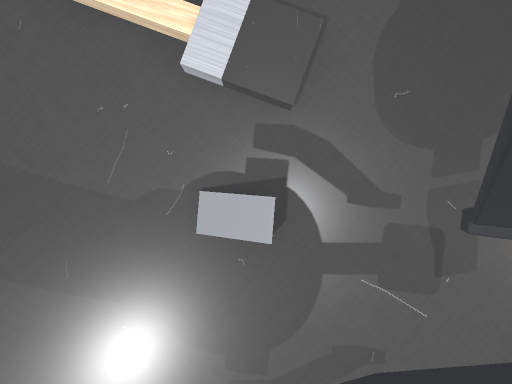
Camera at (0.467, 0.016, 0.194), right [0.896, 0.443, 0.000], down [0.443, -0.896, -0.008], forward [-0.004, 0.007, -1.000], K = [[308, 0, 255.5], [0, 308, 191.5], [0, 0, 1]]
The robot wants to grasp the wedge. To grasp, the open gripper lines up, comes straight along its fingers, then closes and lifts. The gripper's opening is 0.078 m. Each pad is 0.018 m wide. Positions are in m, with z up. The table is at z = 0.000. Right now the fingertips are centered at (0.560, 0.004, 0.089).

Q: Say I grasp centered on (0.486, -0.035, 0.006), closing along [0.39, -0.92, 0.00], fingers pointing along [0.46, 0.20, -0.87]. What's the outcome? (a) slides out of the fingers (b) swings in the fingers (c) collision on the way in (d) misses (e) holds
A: c
